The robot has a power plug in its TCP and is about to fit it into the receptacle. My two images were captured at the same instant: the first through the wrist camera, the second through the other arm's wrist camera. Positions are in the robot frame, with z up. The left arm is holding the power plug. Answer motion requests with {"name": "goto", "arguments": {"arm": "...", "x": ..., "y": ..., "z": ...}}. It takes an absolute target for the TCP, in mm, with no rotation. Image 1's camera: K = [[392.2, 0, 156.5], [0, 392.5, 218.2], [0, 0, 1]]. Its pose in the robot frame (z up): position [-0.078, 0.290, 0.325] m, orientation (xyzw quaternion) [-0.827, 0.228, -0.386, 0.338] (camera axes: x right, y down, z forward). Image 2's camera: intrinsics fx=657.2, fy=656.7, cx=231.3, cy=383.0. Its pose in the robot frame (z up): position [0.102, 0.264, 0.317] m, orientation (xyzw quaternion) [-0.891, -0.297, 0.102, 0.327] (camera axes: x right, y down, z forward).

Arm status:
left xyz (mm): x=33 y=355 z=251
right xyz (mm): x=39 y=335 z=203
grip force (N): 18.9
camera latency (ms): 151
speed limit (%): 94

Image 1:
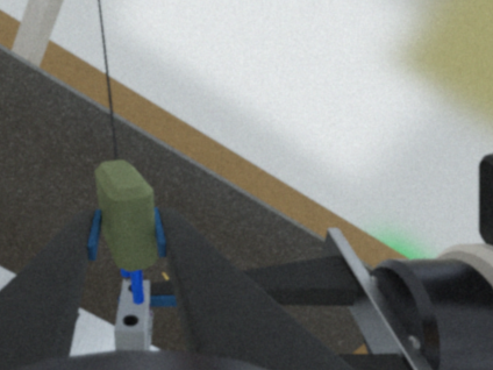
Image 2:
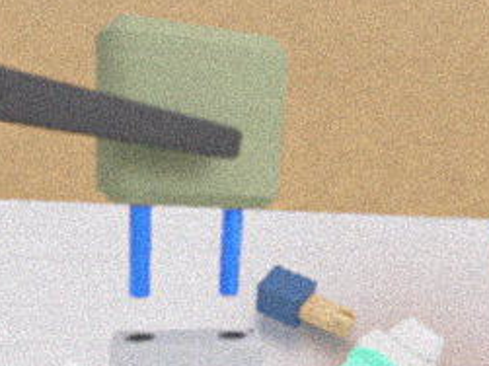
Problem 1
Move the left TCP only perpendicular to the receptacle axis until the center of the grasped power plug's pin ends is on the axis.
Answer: {"name": "goto", "arguments": {"arm": "left", "x": 33, "y": 355, "z": 251}}
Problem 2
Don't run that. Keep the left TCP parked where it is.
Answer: {"name": "goto", "arguments": {"arm": "left", "x": 33, "y": 355, "z": 251}}
